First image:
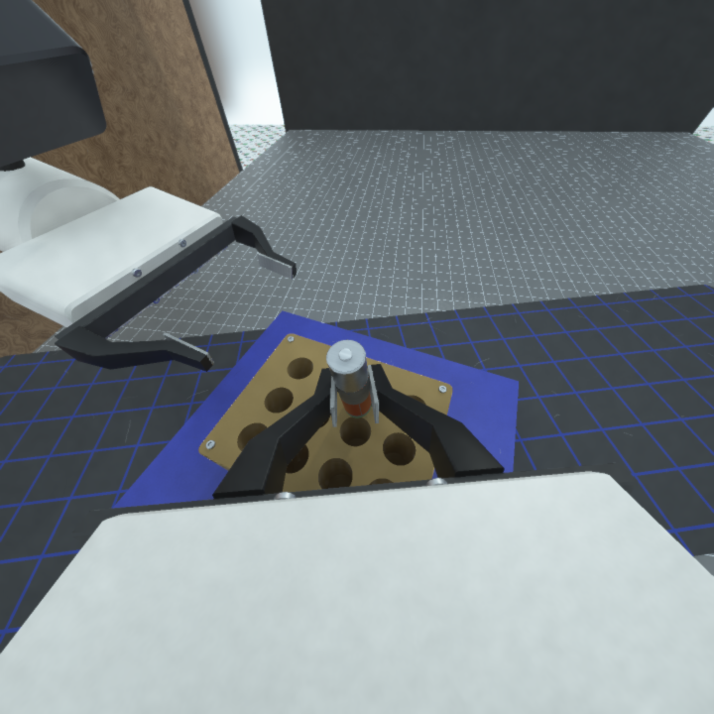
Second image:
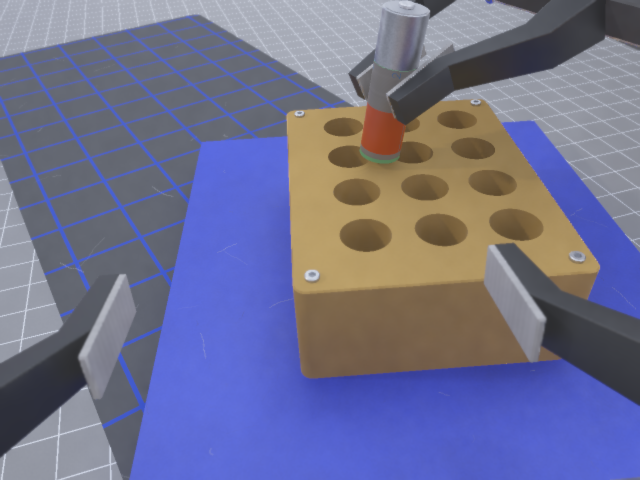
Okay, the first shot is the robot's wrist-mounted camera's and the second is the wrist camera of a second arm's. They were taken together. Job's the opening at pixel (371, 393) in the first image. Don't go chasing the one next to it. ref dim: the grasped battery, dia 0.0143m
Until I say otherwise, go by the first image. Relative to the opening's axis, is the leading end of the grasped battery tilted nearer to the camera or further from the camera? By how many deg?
further, 7 deg
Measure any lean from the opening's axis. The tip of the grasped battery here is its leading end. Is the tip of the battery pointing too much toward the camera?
No
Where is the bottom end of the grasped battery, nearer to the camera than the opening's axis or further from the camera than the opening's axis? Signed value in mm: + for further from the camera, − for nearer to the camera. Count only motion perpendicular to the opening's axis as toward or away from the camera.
-8.0
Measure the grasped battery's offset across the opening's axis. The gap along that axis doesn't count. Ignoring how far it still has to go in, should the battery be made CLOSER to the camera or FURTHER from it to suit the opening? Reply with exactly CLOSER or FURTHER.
FURTHER
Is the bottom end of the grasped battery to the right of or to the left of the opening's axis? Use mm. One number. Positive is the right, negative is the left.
-7.6
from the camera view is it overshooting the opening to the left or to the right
to the left
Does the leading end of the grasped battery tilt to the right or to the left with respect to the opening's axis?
right
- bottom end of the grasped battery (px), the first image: [357, 404]
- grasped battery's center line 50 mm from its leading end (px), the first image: [345, 355]
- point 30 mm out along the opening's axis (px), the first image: [373, 361]
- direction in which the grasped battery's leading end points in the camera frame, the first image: [0.09, 0.51, 0.86]
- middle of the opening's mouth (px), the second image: [349, 156]
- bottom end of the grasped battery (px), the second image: [379, 153]
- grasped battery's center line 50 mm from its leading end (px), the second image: [406, 7]
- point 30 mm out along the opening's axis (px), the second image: [349, 77]
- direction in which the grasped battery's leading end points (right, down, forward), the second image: [-0.09, 0.76, 0.64]
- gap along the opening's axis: 2.6 mm
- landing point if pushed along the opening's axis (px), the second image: [379, 160]
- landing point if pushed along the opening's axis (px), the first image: [357, 407]
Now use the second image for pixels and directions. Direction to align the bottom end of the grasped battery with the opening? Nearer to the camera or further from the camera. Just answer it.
further
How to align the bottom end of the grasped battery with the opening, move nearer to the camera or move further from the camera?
further
